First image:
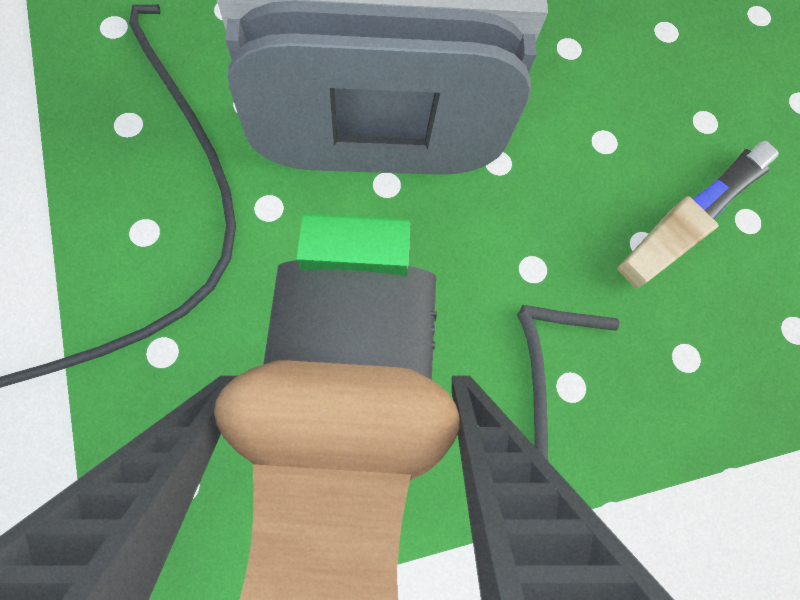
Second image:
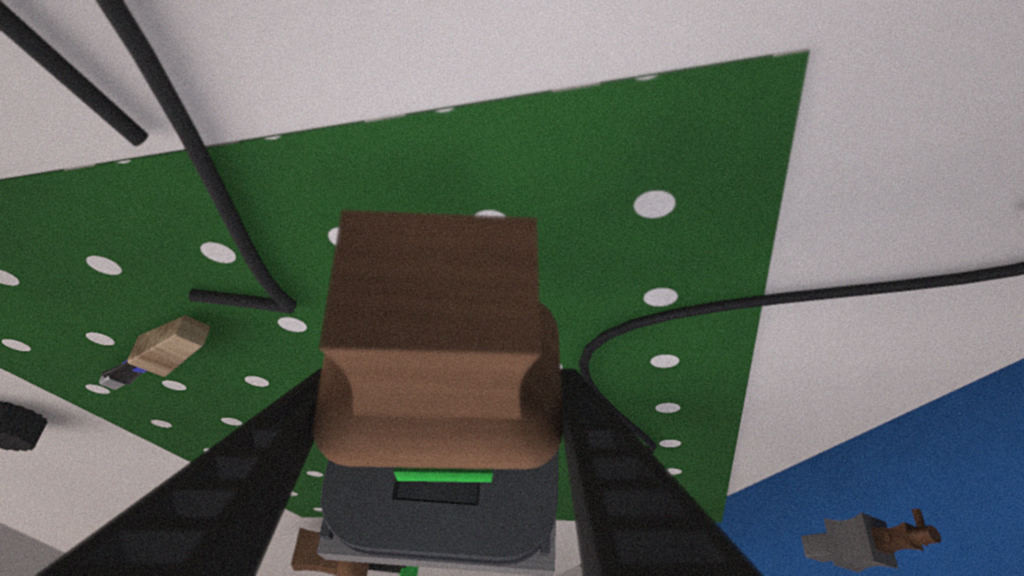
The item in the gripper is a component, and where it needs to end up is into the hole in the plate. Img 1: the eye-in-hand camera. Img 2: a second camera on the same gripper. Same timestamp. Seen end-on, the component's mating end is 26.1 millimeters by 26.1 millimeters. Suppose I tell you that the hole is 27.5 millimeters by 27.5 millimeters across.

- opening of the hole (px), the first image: [383, 121]
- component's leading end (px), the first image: [360, 239]
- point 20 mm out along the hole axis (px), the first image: [382, 184]
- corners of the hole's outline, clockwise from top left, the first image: [333, 90], [436, 94], [424, 148], [336, 144]
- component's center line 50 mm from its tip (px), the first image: [341, 432]
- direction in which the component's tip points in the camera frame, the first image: [0.06, -0.94, 0.35]
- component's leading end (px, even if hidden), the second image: [446, 436]
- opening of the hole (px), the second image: [440, 459]
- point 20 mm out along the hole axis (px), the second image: [435, 439]
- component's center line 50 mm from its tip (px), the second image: [442, 373]
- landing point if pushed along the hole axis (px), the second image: [455, 476]
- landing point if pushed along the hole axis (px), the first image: [362, 109]
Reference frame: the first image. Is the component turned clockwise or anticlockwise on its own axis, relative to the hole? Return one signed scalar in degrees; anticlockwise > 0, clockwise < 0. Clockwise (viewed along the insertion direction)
4
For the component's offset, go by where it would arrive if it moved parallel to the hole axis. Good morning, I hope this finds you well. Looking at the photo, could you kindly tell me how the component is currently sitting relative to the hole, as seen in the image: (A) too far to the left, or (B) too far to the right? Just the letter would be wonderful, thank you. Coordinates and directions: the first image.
A
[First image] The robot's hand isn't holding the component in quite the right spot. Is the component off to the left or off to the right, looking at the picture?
It's off to the left.
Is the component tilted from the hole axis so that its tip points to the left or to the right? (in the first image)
right
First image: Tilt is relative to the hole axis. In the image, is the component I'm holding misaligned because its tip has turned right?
Yes
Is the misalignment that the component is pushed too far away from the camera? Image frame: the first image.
No
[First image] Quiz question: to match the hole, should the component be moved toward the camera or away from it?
Away from it
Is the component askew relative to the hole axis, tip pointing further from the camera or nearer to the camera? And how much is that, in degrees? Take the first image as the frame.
further, 4 degrees
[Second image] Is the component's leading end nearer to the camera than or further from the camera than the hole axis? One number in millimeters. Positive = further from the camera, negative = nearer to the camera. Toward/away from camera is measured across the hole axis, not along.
-7
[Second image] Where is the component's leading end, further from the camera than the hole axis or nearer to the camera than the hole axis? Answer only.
nearer
